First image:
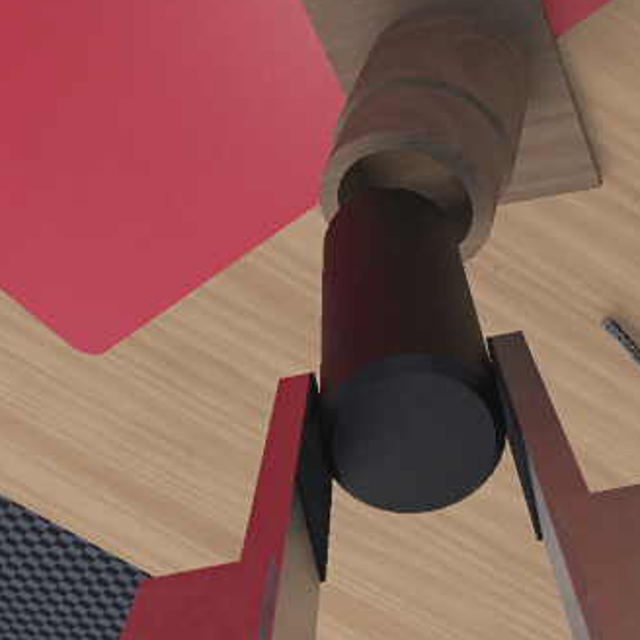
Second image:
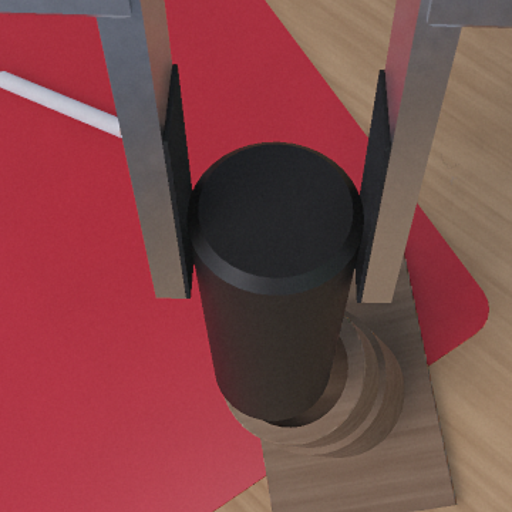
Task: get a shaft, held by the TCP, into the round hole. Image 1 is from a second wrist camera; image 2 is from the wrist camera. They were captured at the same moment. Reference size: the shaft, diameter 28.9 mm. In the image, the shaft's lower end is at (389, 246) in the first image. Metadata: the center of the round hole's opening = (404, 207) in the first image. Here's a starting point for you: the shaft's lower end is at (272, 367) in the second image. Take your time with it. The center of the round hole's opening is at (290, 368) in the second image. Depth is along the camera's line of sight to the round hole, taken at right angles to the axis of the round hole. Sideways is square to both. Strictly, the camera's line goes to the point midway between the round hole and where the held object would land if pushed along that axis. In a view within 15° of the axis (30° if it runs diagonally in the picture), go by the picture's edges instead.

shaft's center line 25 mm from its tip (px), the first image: (395, 298)
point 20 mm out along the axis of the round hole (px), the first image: (385, 263)
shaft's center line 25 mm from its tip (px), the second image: (273, 328)
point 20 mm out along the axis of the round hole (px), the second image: (267, 357)
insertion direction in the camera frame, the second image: [0.29, 0.15, 0.94]
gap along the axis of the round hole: 12.3 mm
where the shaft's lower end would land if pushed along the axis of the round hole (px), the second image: (286, 373)
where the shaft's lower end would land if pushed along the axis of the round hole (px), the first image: (401, 212)

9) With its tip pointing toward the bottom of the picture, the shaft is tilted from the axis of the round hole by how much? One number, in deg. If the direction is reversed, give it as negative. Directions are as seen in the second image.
18.8

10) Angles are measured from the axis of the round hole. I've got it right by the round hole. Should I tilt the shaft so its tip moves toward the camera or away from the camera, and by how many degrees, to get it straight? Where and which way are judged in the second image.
Tip toward the camera, 11.2°

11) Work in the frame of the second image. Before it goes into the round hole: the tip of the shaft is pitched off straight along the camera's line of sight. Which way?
Away from the lens

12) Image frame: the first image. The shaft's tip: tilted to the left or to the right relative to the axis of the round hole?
left

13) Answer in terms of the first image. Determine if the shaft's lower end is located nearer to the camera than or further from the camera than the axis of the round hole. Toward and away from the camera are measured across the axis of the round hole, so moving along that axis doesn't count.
further
